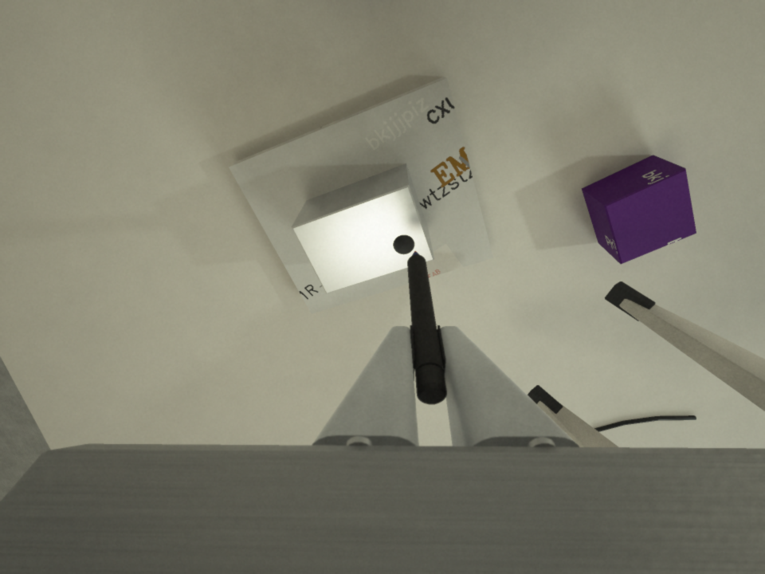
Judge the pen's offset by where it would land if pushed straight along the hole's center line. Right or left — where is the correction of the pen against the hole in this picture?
Left
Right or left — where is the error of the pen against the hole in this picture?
Right
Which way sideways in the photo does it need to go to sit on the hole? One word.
left
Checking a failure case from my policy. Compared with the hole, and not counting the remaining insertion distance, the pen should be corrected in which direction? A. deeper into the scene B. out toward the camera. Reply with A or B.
A
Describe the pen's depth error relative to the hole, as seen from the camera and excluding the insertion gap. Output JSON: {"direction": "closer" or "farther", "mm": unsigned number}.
{"direction": "closer", "mm": 2.0}
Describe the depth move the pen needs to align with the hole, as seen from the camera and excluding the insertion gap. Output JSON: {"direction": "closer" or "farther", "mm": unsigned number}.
{"direction": "farther", "mm": 2.0}
